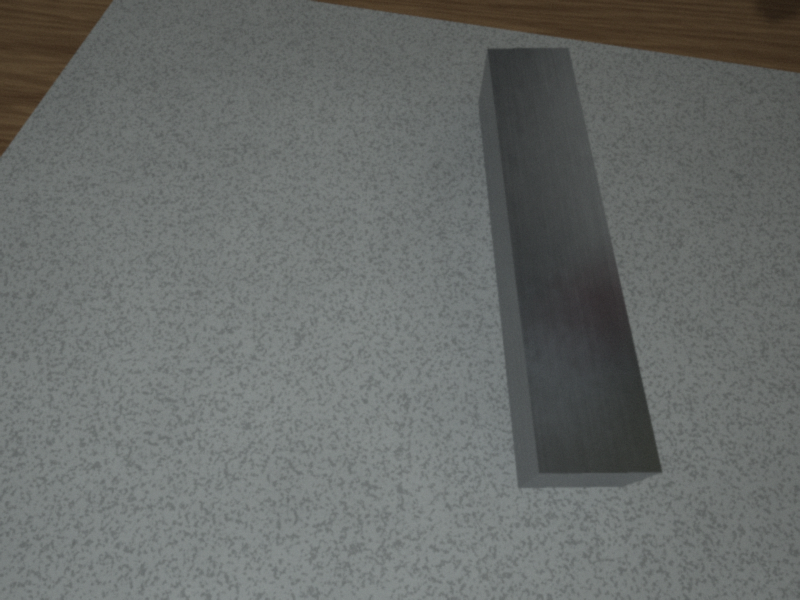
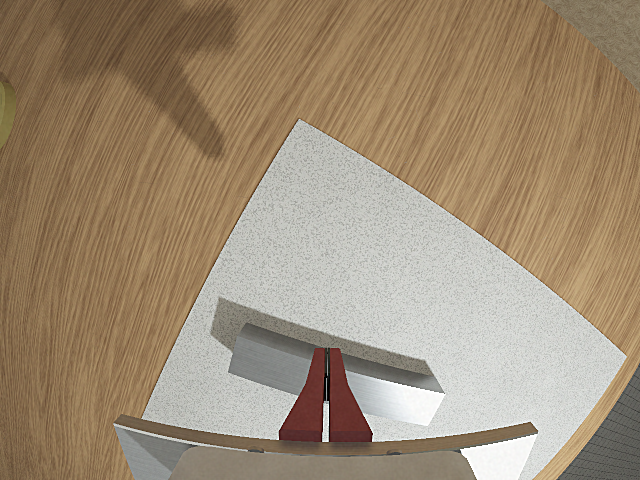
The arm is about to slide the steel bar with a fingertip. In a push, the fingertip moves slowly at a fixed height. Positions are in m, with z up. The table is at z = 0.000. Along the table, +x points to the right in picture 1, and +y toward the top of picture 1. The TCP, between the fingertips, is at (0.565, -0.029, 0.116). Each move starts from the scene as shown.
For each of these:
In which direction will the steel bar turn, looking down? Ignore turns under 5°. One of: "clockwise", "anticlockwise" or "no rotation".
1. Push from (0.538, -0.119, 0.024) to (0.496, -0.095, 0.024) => clockwise
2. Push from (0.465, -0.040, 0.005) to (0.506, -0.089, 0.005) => anticlockwise
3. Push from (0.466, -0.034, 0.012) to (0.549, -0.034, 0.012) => clockwise
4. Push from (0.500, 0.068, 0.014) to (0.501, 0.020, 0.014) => no rotation
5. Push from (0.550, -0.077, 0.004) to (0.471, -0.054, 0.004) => clockwise
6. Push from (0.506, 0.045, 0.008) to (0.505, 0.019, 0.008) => no rotation
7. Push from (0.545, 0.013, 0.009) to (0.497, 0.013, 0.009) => anticlockwise
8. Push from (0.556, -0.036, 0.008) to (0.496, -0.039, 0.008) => anticlockwise
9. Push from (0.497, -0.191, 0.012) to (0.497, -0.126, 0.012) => no rotation
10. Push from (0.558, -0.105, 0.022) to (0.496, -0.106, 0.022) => clockwise
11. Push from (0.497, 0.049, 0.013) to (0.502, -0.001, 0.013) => no rotation
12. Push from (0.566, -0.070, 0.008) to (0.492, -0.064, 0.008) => clockwise
